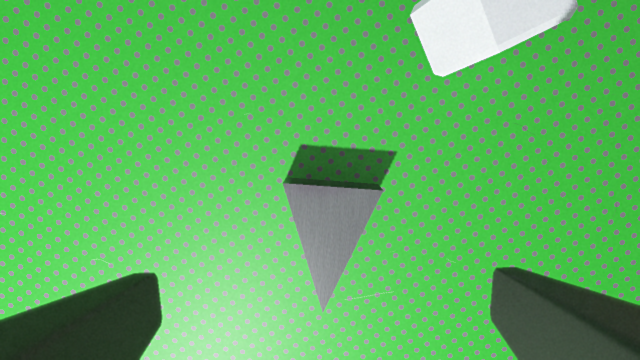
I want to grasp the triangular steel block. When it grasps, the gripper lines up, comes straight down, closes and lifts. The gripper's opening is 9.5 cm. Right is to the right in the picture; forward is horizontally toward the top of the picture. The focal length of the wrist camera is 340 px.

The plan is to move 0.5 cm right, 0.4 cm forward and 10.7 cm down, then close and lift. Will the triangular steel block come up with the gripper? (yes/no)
yes

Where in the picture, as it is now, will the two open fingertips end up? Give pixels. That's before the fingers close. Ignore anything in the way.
(252, 198) and (412, 195)

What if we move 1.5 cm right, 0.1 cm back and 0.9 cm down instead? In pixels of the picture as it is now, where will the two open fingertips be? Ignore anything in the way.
(221, 287) and (526, 283)
